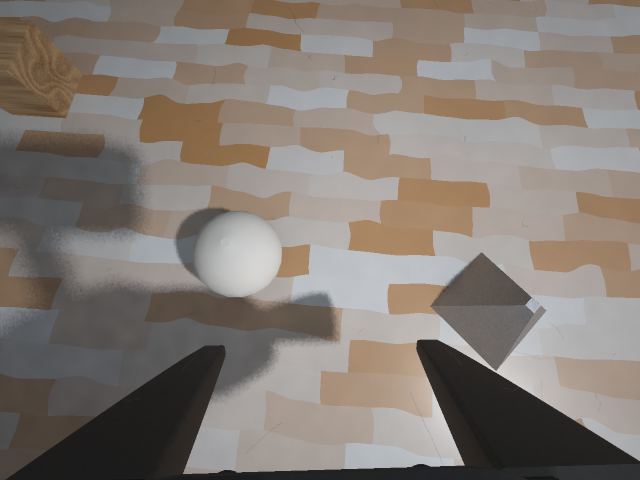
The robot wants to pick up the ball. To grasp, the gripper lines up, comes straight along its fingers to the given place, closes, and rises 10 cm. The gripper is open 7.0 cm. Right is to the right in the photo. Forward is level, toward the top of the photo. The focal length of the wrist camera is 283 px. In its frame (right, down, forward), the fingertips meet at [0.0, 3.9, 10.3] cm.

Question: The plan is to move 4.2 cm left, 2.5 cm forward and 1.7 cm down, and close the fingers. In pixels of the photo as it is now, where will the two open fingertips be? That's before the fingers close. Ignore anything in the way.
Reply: [147, 286] and [304, 282]

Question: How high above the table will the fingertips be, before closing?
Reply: 4.1 cm

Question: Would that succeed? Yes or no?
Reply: No

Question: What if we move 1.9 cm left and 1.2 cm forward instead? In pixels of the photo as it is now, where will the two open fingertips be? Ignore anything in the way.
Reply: [177, 316] and [363, 311]

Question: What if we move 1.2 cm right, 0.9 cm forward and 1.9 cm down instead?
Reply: [267, 324] and [426, 319]

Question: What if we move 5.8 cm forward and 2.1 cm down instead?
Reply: [249, 220] and [391, 216]

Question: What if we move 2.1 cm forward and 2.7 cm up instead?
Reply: [201, 284] and [440, 278]

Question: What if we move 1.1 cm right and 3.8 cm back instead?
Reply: [247, 474] and [459, 467]

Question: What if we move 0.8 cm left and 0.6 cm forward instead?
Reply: [205, 333] and [394, 328]

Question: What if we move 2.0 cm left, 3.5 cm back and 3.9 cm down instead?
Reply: [201, 422] and [352, 418]
